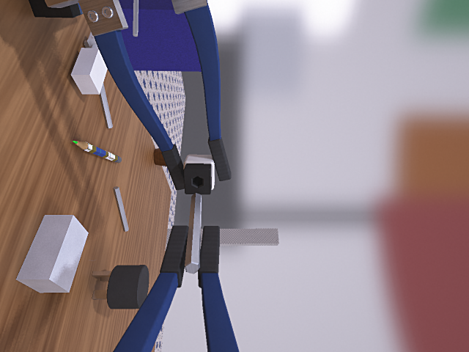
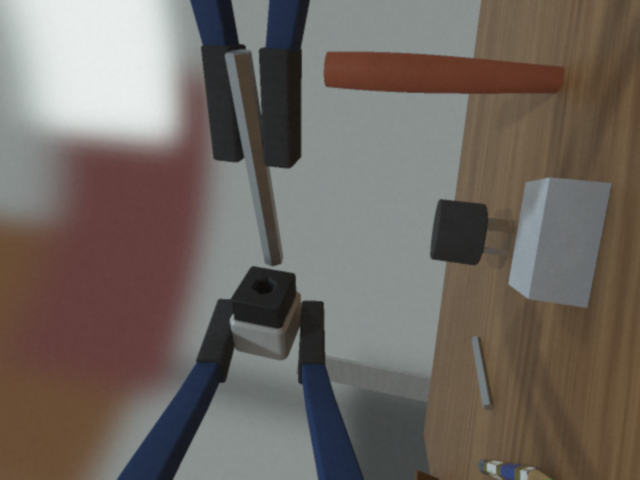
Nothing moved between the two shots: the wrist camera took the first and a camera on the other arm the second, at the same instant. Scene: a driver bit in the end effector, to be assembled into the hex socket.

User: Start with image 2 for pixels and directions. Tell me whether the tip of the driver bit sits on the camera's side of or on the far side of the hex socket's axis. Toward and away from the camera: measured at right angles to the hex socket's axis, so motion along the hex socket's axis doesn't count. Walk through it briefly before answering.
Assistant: Image 2: tip at (274, 261), hex socket at (264, 285)
Image 1: tip at (196, 197), hex socket at (197, 181)
Let g be the gap along the axis, d the offset away from image 2's camera, and s the offset to the right in image 2
s ≈ 4.1 mm
In image 2 it looks 7.7 mm out along the axis: 0.74 g + 0.67 d - 0.01 s = 7.7
In image 1 it looks 1.8 mm across the axis (right is positive): 0.62 d - 0.78 s = 1.8
Solving: g = 3.2 mm, d = 8.1 mm
=> Far side
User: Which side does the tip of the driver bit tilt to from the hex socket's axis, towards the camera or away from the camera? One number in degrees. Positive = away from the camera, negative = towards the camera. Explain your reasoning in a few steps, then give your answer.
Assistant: If it were straight, the driver bit would be seen about 51° from end-on
It's seen about 53° from end-on
Its rear end leans 53 - 51 = 2° away from the camera, so its tip points towards the camera
=> -2
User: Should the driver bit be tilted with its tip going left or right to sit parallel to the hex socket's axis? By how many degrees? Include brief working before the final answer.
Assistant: Tip at (274, 261)
50 mm back along its center line: (248, 113)
If it were straight, that would be at (261, 114)
The difference has a component of 13.0 px left
At about 3.8 px/mm, that's 13.0 / 3.8 = 3.4 mm
Its rear end leans asin(3.4 / 50) = 4° that way, so its tip points right
=> Left, 4°
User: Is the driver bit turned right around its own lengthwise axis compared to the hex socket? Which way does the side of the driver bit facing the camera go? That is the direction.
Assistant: Yes
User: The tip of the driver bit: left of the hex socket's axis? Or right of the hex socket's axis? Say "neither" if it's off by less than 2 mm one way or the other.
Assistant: Right
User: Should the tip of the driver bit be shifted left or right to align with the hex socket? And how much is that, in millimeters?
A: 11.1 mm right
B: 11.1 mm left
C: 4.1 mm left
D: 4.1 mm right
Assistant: C
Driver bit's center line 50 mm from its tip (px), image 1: (193, 246)
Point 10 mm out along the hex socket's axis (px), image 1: (195, 188)
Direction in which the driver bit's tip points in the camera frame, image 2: [0.07, 0.82, 0.57]
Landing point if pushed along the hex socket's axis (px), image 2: (275, 268)
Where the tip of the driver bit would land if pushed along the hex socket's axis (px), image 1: (197, 195)
